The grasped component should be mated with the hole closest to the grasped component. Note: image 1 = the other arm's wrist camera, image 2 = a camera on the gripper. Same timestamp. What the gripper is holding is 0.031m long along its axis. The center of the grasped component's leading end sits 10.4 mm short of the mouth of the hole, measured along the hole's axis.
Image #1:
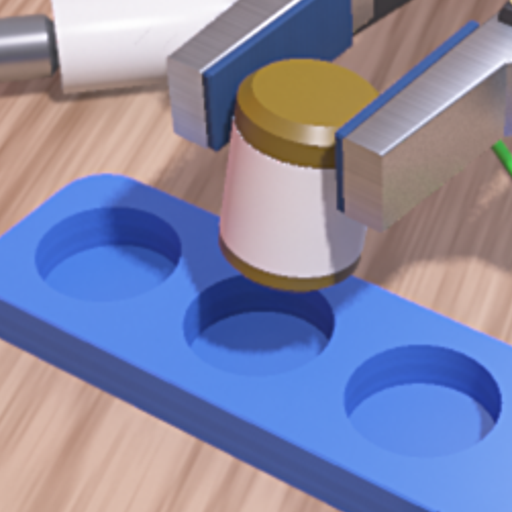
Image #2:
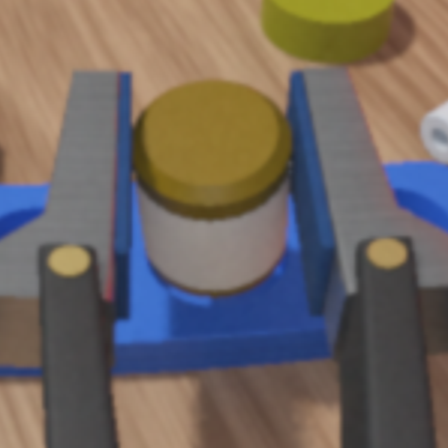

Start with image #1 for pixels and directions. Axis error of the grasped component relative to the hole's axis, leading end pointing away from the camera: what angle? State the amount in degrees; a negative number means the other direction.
-4
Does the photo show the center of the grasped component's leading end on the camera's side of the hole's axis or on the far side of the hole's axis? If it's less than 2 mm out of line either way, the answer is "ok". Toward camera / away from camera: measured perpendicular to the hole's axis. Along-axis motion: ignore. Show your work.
Image #1: leading end at (288, 255), hole at (259, 322)
Image #2: leading end at (215, 243), hole at (216, 251)
Let g be the gap along the axis, d the offset away from image #1's camera, and s the offset to the right in image #1
s ≈ 5.1 mm
In image #1 it looks 10.7 mm out along the axis: 0.73 g + 0.68 d - 0.01 s = 10.7
In image #2 it looks 1.4 mm out along the axis: 0.64 g - 0.54 d - 0.55 s = 1.4
Solving: g = 10.4 mm, d = 4.6 mm
So: Far side
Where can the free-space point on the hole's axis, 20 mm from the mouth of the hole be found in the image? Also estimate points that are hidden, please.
(255, 229)
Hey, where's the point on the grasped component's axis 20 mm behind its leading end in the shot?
(305, 153)
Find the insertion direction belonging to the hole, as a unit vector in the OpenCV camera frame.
[-0.02, 0.76, 0.65]
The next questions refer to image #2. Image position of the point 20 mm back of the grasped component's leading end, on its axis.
(212, 175)
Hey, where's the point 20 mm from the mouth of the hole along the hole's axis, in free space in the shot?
(221, 175)
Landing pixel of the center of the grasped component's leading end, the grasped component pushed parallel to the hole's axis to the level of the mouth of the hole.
(213, 281)
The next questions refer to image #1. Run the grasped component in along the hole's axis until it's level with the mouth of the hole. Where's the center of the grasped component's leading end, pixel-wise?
(289, 303)
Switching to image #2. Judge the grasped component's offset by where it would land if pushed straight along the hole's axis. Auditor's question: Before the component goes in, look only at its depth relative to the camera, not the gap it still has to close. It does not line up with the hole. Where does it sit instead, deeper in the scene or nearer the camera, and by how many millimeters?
Nearer the camera, 6.8 mm
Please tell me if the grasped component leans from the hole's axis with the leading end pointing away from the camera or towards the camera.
Away
